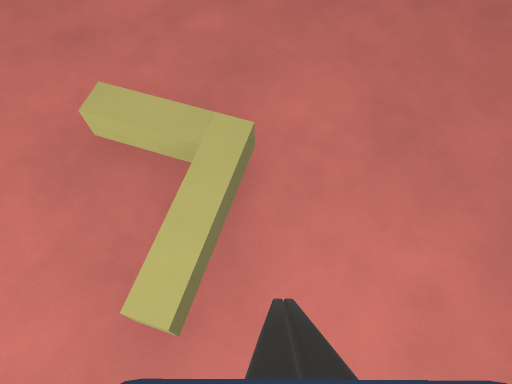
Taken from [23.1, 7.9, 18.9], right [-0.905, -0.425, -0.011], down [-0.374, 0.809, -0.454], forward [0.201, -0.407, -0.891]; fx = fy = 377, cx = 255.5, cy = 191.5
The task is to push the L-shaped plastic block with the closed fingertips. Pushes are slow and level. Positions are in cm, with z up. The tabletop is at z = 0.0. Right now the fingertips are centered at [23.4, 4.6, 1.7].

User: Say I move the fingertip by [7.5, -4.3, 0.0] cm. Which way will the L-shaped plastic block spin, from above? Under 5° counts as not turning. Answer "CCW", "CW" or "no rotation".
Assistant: no rotation
